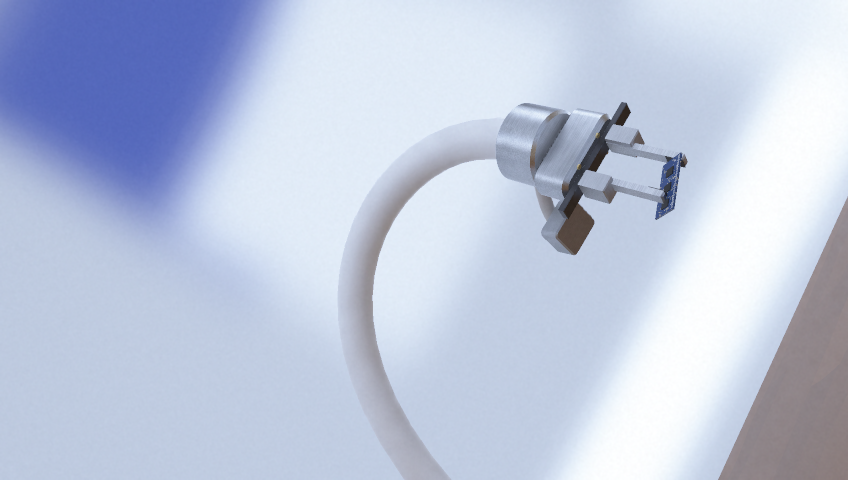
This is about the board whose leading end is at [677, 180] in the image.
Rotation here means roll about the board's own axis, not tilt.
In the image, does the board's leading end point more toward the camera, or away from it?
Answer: toward
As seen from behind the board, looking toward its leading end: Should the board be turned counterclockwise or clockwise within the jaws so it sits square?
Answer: counterclockwise
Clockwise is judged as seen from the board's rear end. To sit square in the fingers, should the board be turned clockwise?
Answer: no
